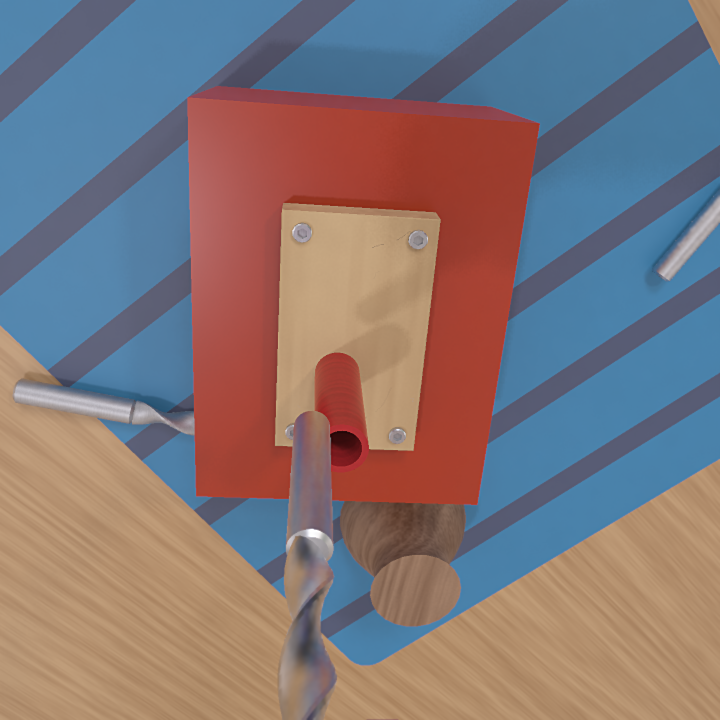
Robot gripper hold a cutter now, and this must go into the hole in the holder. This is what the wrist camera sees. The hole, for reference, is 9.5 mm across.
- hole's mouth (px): [341, 448]
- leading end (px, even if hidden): [311, 425]
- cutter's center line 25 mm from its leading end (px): [310, 489]
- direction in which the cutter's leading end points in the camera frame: [-0.05, -0.40, 0.91]
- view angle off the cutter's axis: 29°
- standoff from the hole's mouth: 4.9 mm
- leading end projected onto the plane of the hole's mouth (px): [312, 414]
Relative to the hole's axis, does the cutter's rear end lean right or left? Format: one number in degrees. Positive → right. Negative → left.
0
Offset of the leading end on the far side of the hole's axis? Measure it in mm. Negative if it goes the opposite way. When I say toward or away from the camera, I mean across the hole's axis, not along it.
-9.1
